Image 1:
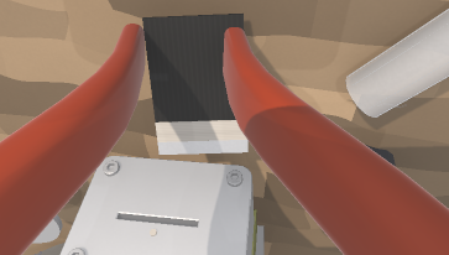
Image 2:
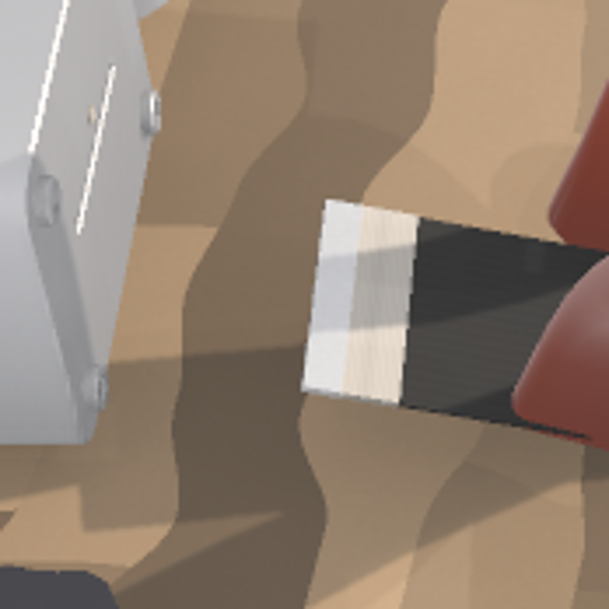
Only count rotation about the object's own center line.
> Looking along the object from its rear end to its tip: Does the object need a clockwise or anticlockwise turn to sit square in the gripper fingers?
Anticlockwise
